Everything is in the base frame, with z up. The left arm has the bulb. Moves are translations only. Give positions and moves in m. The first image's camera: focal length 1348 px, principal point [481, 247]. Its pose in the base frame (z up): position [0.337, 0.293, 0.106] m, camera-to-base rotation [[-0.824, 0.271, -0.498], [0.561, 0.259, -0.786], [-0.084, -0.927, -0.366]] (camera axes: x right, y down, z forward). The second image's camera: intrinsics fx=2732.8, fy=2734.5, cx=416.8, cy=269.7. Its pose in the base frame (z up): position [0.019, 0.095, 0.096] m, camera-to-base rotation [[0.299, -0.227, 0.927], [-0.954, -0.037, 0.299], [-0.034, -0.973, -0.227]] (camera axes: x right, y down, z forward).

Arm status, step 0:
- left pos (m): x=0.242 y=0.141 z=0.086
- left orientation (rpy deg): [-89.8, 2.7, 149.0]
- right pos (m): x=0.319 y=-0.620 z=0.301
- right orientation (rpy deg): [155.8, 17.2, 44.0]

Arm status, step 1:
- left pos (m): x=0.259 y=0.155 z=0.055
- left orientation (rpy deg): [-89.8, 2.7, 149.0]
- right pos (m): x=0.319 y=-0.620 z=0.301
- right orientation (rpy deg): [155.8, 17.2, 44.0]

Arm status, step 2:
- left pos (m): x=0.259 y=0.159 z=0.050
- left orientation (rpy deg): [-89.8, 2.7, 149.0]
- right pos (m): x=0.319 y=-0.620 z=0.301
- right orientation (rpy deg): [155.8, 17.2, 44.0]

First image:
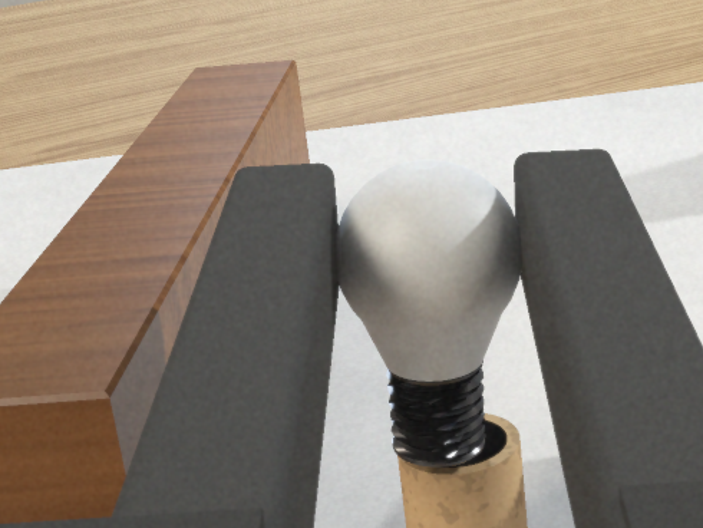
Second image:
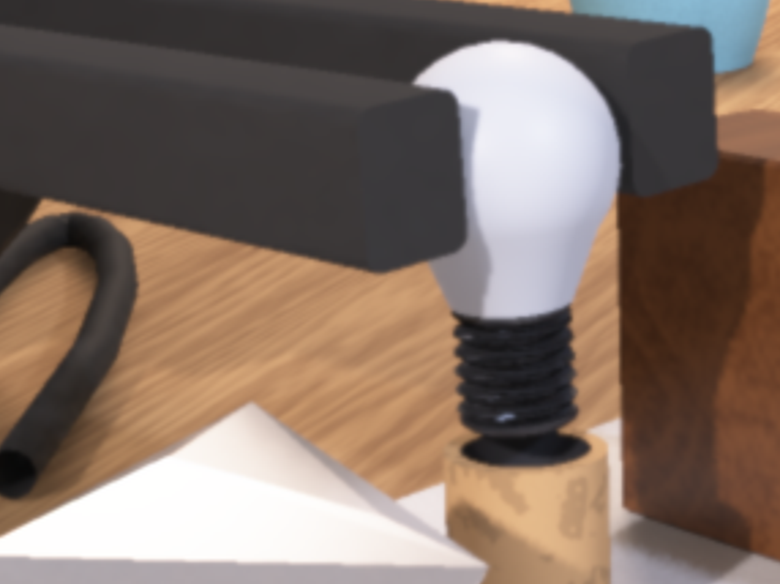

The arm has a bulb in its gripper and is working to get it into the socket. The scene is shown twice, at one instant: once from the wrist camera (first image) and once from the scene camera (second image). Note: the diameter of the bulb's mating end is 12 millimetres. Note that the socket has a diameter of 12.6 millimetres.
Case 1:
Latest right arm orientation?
[155.8, 17.2, 44.0]

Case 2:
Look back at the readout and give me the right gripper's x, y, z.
x=0.319 y=-0.620 z=0.301
